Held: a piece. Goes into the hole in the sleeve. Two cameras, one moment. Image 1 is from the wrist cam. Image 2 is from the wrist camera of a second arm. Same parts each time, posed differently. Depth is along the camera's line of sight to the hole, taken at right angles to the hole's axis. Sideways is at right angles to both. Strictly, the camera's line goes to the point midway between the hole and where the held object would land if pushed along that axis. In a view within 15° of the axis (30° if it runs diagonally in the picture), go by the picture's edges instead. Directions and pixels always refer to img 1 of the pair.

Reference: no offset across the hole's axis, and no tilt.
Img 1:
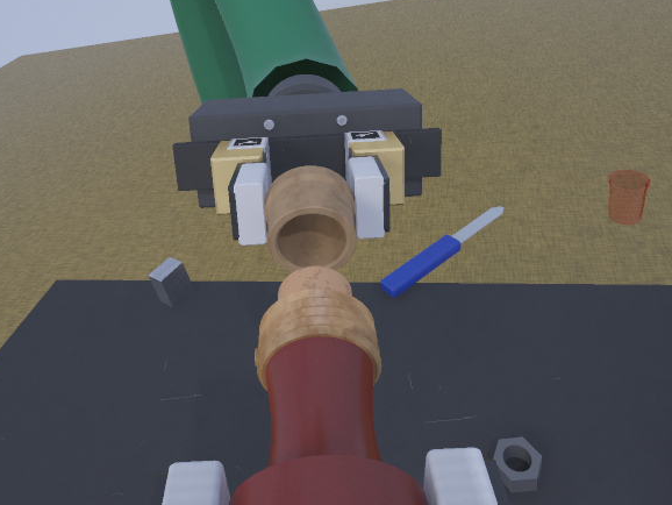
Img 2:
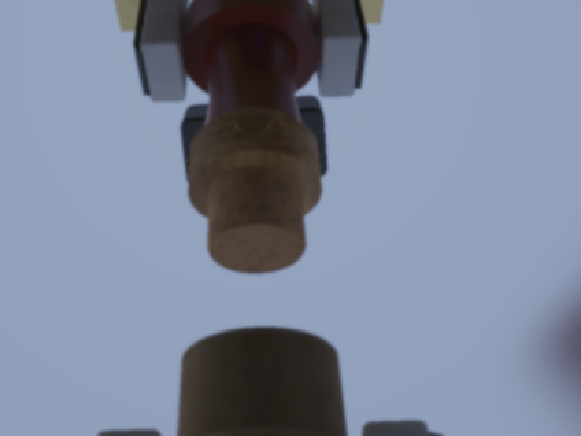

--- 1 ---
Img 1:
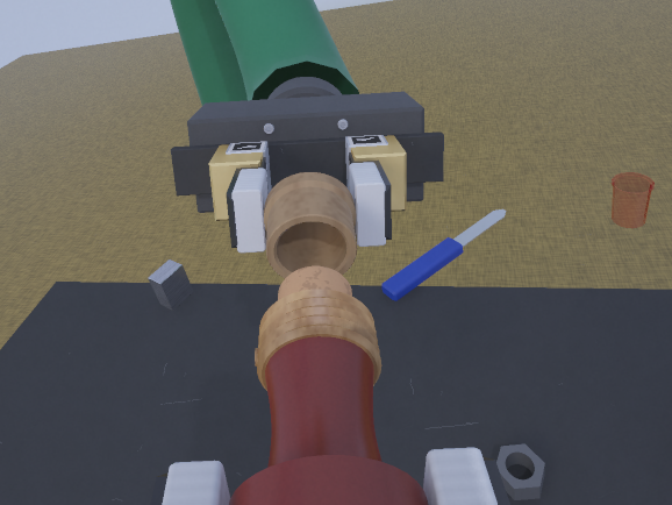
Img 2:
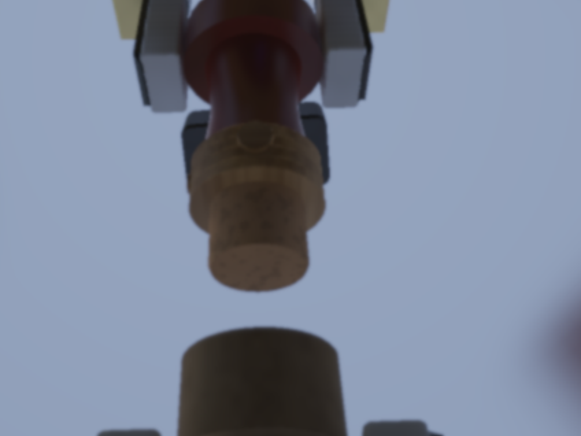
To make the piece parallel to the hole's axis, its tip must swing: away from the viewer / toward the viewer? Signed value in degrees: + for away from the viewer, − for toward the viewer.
0

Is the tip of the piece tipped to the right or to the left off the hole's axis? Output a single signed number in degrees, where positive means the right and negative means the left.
0
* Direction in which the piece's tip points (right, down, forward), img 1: [-0.02, -0.50, 0.87]

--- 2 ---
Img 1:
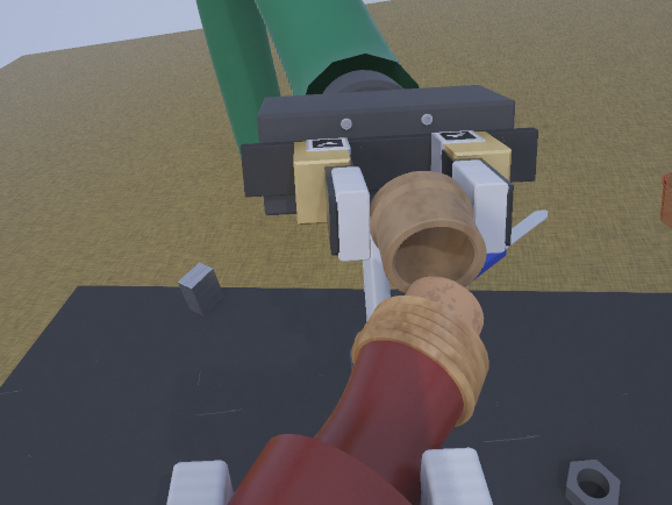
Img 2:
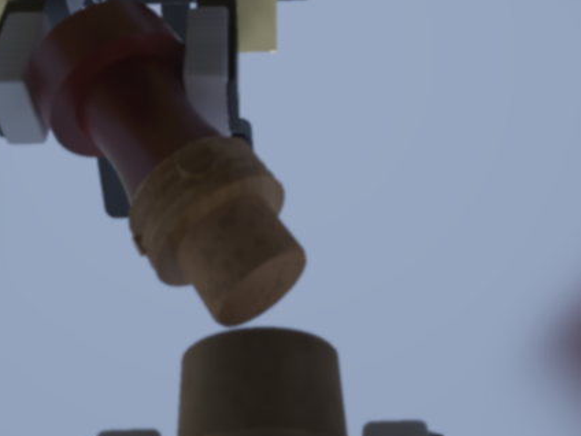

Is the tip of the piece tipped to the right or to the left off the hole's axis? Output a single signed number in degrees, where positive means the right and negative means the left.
31
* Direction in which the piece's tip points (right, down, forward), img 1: [0.52, -0.46, 0.72]
